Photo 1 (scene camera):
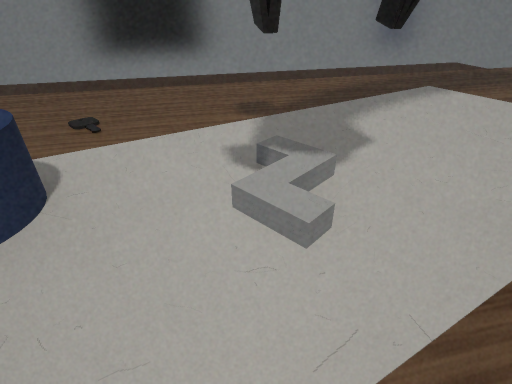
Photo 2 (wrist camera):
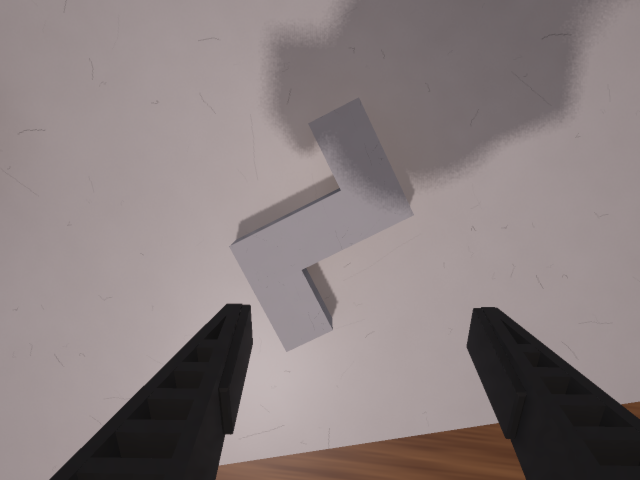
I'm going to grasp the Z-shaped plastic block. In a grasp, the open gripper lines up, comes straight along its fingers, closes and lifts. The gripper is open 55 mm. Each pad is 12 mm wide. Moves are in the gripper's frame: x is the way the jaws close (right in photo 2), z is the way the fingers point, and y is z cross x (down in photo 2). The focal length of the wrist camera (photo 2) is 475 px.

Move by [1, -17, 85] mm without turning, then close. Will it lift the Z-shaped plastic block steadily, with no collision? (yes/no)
yes
